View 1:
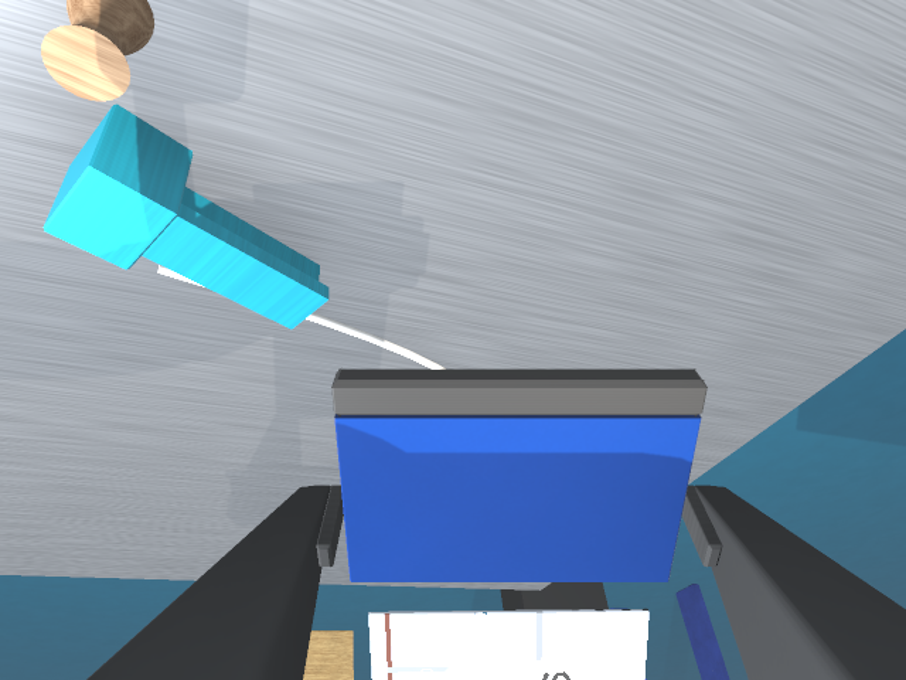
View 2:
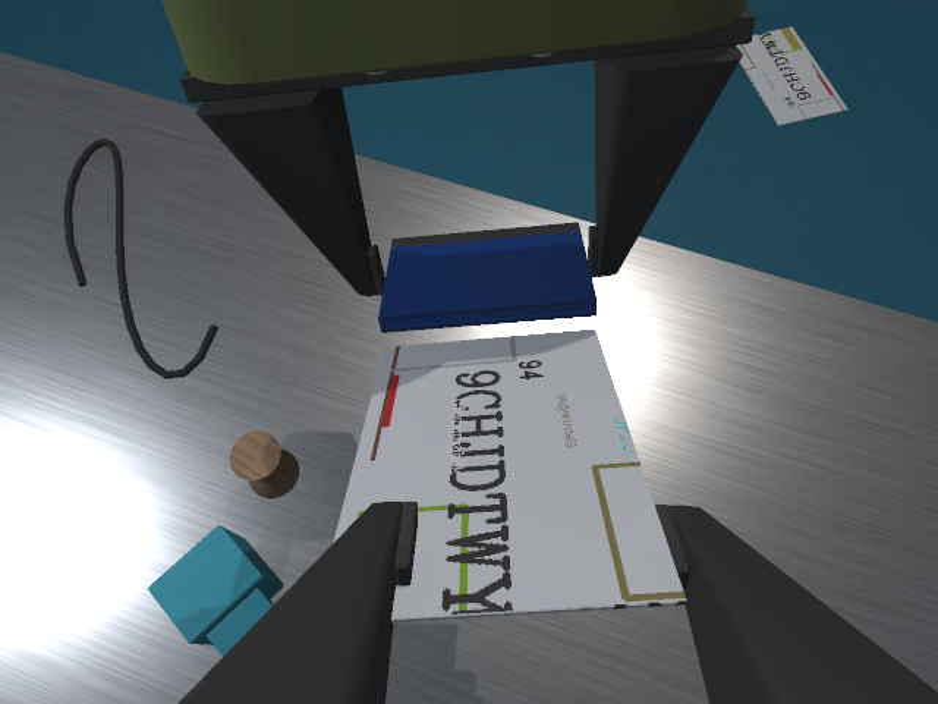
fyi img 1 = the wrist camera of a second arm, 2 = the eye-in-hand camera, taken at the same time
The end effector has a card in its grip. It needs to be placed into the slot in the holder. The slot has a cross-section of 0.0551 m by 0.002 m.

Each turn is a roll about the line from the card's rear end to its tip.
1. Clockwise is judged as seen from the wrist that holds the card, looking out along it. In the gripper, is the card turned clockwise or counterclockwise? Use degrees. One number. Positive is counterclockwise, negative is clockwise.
+6
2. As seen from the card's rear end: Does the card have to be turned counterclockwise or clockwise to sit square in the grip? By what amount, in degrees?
clockwise, 6 deg
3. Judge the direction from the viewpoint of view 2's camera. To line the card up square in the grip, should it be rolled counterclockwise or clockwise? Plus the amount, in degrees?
clockwise, 6 deg
